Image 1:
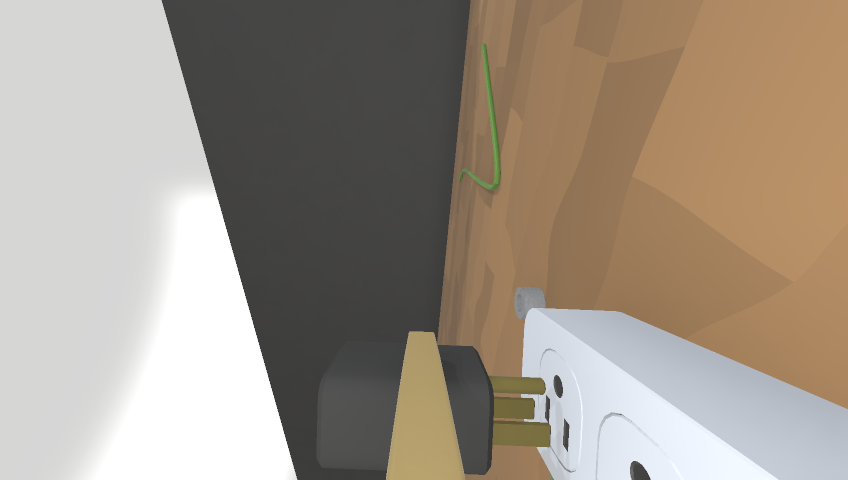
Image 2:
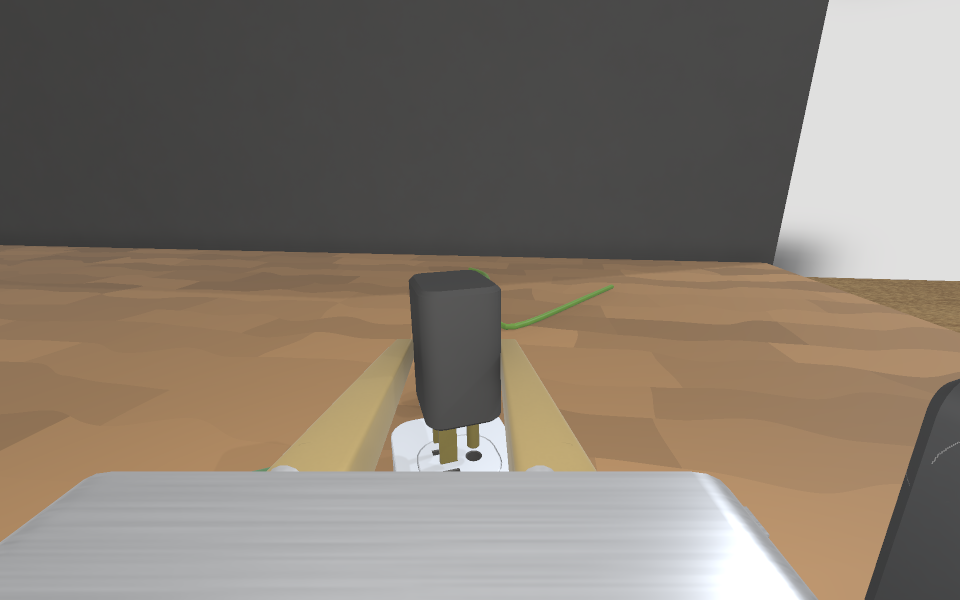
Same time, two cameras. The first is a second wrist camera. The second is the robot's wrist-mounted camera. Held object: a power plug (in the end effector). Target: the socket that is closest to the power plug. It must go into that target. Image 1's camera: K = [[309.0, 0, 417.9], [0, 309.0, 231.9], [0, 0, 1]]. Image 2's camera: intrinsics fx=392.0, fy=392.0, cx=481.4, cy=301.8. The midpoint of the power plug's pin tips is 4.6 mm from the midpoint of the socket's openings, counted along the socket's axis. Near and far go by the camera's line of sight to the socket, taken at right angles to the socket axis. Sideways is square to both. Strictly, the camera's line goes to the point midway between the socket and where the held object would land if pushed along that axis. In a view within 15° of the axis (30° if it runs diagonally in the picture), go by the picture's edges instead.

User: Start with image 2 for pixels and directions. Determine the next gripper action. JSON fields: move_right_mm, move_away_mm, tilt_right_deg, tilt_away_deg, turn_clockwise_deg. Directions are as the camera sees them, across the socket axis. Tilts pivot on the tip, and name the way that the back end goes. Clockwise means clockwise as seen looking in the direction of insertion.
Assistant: {"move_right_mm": 0.2, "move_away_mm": 0.0, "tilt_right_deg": 1, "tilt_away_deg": -1, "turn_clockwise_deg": 0}
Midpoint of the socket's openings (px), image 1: (557, 404)
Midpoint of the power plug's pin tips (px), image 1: (542, 404)
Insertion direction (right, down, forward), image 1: [1.00, 0.04, 0.01]
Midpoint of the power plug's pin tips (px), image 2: (458, 448)
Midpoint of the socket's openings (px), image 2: (459, 458)
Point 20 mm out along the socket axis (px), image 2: (457, 412)
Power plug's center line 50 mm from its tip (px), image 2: (453, 323)
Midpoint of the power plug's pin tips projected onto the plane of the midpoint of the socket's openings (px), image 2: (458, 458)
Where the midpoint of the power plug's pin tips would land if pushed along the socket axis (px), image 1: (557, 405)
